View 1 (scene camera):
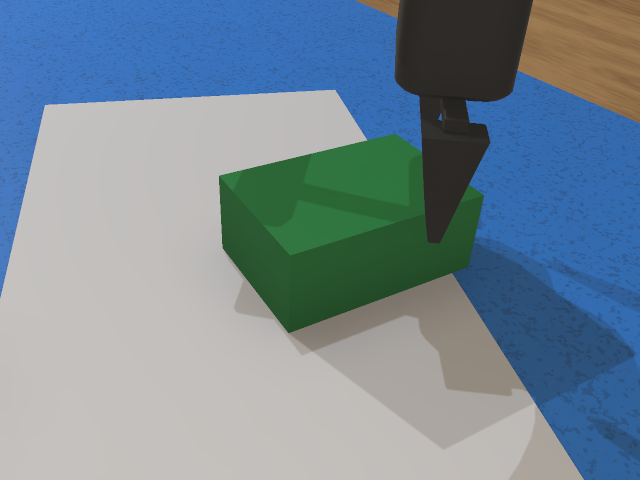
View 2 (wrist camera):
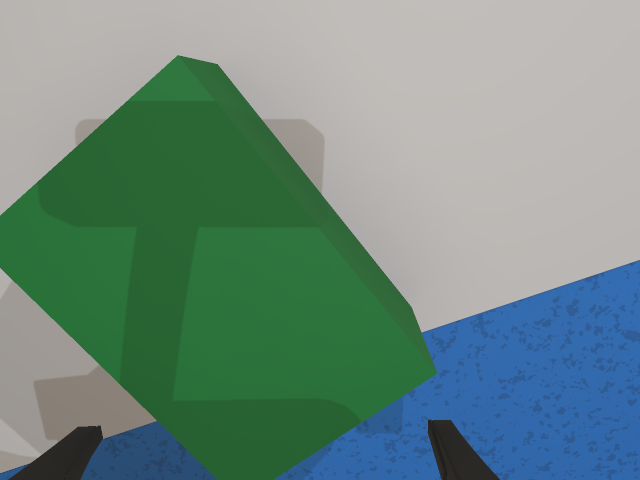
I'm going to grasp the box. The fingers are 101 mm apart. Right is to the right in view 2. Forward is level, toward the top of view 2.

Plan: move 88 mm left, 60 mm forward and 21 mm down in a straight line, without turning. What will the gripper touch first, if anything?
The box
